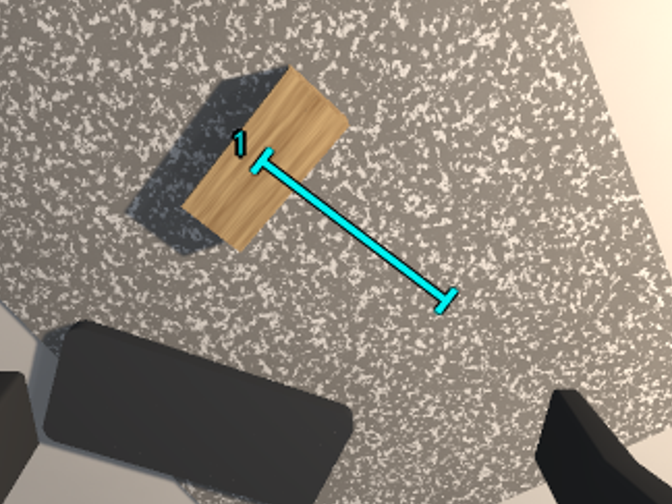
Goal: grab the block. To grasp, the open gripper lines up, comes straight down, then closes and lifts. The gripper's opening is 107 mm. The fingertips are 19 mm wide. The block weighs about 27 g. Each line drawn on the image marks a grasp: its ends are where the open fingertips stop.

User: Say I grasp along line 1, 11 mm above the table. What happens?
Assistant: A finger hits the block on the way in.
